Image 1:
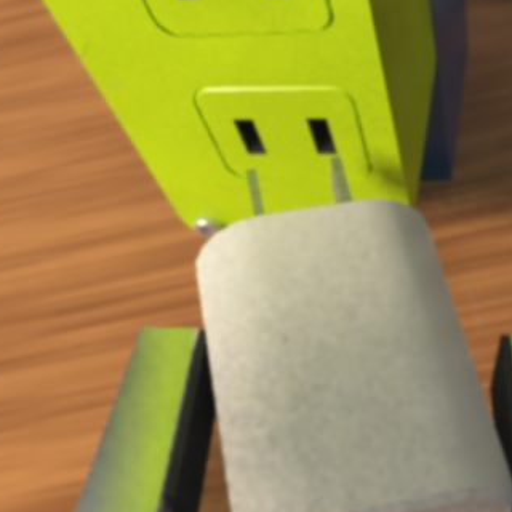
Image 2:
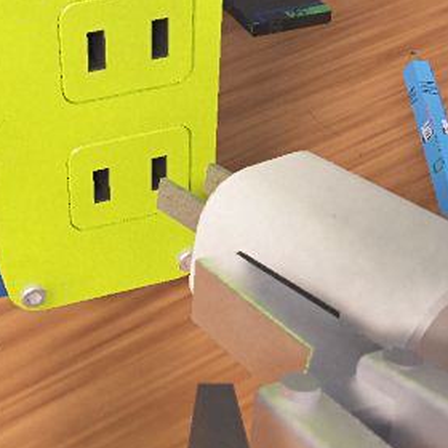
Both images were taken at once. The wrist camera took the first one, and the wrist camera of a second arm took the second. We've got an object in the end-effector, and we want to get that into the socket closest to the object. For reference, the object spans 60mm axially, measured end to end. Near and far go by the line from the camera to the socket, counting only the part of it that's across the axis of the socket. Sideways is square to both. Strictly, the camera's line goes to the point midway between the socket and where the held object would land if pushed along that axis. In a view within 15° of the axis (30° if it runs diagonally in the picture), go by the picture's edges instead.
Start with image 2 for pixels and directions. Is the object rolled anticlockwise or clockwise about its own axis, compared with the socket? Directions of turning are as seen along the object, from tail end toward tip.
clockwise
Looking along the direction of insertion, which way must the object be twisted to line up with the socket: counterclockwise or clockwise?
counterclockwise
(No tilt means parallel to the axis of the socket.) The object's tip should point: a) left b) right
b
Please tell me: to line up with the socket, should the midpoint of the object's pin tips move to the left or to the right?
left
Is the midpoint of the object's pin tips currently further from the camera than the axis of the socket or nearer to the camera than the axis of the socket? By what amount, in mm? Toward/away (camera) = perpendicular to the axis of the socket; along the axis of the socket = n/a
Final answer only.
nearer, 3 mm
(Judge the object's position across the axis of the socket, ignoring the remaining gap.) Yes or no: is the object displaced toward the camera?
Yes
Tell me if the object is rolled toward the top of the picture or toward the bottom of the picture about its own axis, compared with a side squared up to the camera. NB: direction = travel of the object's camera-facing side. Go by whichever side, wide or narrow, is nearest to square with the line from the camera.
down
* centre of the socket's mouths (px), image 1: (285, 136)
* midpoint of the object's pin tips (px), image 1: (294, 176)
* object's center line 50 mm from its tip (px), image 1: (364, 474)
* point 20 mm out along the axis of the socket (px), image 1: (262, 234)
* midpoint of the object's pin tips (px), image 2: (183, 184)
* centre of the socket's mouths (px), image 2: (130, 179)
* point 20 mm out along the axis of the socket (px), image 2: (166, 235)
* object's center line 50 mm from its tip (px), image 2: (405, 316)
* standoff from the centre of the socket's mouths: 14 mm
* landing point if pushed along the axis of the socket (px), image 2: (157, 147)
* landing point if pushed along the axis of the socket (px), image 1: (310, 107)
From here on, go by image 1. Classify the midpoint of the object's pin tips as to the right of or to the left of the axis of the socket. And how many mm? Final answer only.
right, 3 mm
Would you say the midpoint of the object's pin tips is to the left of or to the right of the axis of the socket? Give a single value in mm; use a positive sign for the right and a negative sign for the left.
3
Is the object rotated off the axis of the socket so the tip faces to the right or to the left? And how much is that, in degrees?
left, 19°
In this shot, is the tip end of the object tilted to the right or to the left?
It's tilted to the left.
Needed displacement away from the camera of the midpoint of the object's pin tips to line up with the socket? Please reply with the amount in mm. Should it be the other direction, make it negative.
8
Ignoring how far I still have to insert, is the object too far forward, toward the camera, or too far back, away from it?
It's too far forward.
